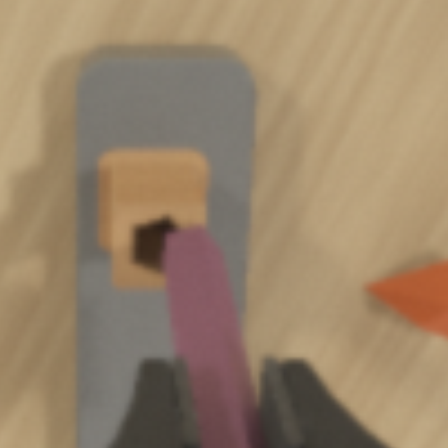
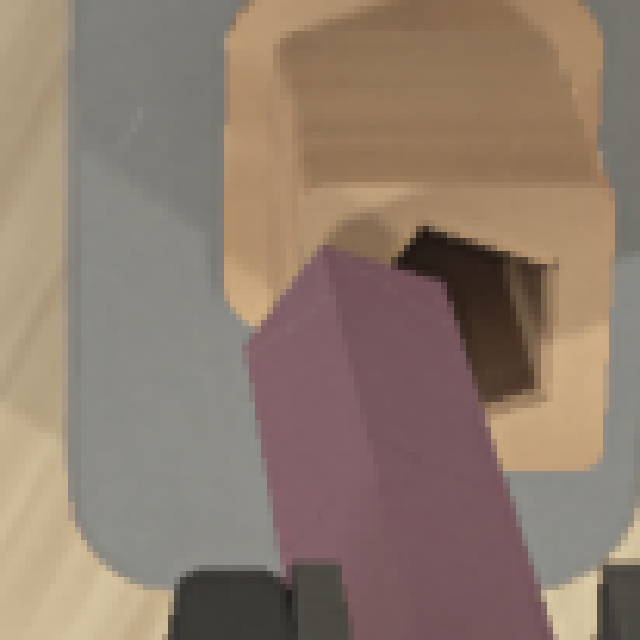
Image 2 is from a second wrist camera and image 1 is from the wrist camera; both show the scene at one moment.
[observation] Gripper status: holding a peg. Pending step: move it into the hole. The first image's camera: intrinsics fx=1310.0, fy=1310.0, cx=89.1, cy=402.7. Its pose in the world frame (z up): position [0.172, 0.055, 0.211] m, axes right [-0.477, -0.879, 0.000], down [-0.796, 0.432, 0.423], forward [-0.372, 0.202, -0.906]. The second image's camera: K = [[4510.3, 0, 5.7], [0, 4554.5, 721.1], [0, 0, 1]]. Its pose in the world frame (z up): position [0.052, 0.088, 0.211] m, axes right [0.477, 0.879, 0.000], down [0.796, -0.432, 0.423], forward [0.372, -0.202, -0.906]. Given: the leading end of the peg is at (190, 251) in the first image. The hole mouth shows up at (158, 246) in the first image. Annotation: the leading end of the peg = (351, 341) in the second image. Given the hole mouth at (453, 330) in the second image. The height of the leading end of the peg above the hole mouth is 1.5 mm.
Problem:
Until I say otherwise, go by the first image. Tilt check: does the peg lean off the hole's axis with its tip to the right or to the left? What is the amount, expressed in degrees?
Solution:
Right, 1°
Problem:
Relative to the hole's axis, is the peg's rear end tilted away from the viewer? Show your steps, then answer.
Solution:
If it were straight, the peg would be seen about 19° from end-on
It's seen about 22° from end-on
Its rear end leans 22 - 19 = 3° away from the viewer, so its tip points toward the viewer
=> Yes
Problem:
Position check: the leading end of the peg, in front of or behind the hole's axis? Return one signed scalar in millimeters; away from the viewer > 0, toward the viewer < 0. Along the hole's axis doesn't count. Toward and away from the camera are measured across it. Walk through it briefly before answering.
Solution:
The first image: tip at (190, 251), hole at (158, 246)
The second image: tip at (351, 341), hole at (453, 330)
Let g be the gap along the axis, d the offset away from the first image's camera, and s the offset to the right in the first image
s ≈ 4.2 mm
In the first image it looks 1.3 mm out along the axis: 0.32 g + 0.95 d - 0.03 s = 1.3
In the second image it looks -0.7 mm out along the axis: 0.36 g - 0.93 d - 0.07 s = -0.7
Solving: g = 1.5 mm, d = 1.0 mm
=> 1.0
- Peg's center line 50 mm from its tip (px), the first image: (221, 424)
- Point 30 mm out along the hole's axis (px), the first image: (170, 326)
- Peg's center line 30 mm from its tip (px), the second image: (416, 605)
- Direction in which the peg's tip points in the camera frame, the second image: [0.00, -0.38, 0.93]
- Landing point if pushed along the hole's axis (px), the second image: (348, 328)
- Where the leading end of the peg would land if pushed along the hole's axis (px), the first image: (189, 247)
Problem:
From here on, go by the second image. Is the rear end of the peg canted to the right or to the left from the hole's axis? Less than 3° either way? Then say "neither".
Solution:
neither
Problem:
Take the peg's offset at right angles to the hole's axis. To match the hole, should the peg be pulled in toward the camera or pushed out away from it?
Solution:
Pushed out
